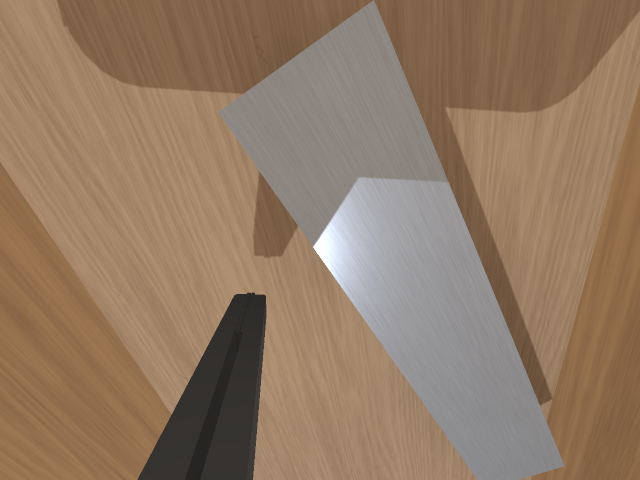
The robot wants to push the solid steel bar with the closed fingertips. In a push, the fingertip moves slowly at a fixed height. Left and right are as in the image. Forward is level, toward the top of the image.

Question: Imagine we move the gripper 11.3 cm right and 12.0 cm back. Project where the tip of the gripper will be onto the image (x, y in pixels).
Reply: [478, 469]

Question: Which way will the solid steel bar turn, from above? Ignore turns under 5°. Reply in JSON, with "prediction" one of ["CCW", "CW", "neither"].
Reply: {"prediction": "neither"}
